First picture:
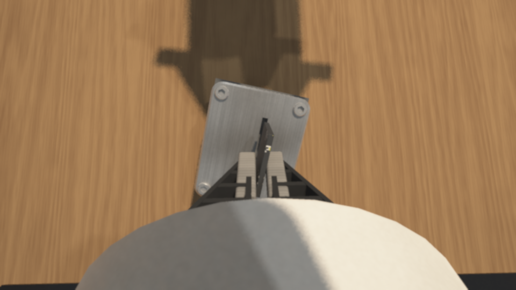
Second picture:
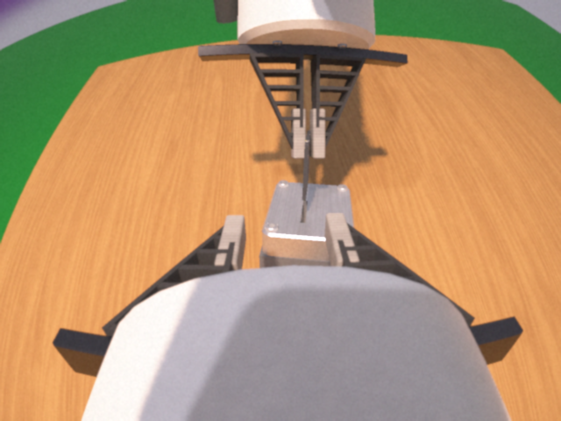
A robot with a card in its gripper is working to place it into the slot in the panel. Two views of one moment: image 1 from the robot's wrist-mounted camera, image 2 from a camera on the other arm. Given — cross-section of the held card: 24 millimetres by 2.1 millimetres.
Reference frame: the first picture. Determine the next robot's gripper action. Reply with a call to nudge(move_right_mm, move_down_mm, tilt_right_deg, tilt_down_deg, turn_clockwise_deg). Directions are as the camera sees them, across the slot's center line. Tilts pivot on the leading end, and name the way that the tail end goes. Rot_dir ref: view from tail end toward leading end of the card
nudge(0.0, 0.0, 0, 0, 0)

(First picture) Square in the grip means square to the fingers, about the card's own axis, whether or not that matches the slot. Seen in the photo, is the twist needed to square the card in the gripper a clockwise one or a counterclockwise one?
It's a counterclockwise twist.
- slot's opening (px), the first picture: (260, 141)
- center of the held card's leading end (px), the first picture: (261, 147)
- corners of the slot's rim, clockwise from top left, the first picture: (262, 117), (268, 118), (258, 164), (252, 163)
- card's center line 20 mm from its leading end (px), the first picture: (262, 158)
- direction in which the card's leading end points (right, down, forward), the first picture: [-0.02, -0.21, 0.98]
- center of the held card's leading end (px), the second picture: (305, 190)
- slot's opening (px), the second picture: (304, 211)
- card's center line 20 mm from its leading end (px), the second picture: (307, 157)
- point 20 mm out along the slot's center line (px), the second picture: (305, 180)
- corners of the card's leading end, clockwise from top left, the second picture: (304, 180), (308, 180), (305, 200), (301, 200)
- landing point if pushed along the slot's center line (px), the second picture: (304, 211)
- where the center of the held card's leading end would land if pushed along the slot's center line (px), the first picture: (260, 141)
